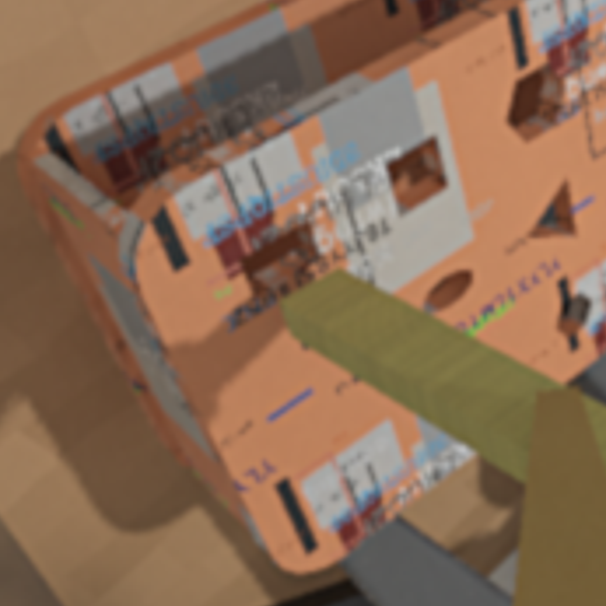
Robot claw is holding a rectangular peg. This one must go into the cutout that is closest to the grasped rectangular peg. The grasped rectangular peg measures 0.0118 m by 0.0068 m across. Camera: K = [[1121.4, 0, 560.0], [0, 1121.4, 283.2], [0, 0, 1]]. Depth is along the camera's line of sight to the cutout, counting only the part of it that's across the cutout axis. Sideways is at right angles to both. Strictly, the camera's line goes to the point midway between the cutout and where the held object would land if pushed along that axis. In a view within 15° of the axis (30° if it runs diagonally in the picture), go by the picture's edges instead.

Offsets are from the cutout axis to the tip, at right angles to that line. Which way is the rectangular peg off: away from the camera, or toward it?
away
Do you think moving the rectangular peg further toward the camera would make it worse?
No
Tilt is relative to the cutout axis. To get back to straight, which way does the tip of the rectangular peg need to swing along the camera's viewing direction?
Toward the camera
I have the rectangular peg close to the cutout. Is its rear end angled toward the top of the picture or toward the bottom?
Top
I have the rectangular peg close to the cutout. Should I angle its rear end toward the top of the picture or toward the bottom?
Bottom
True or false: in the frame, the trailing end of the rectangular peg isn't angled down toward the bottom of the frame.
True
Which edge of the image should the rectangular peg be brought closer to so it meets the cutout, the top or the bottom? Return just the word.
top
